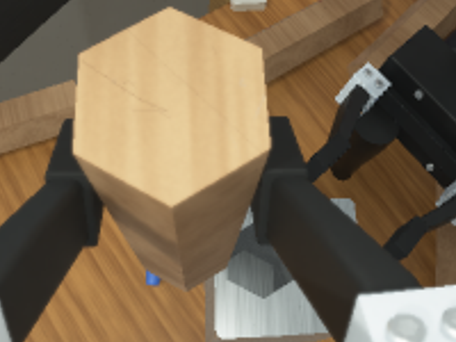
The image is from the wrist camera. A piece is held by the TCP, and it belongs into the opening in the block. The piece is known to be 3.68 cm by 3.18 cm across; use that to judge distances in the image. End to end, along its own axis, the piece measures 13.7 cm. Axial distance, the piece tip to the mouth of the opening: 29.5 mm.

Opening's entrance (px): (261, 258)
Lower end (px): (185, 246)
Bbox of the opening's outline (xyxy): [225, 220, 298, 296]
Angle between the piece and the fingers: 52 degrees
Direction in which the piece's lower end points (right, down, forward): [0.05, 0.42, 0.91]
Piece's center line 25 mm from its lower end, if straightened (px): (186, 230)
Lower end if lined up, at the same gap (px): (272, 243)
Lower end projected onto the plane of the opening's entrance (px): (184, 261)
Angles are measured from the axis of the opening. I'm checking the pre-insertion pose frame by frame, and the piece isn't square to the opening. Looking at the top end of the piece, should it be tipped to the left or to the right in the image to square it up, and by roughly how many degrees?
To the right, about 2°
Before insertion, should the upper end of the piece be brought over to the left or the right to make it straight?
right
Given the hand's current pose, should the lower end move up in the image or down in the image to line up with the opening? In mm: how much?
0.4 mm up
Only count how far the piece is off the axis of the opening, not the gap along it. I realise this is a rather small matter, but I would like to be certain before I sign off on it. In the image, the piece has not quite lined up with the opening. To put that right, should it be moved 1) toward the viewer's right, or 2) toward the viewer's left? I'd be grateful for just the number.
1
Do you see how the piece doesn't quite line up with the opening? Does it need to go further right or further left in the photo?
It needs to go further right.
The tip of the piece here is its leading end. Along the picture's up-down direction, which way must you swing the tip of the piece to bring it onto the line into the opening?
Downward
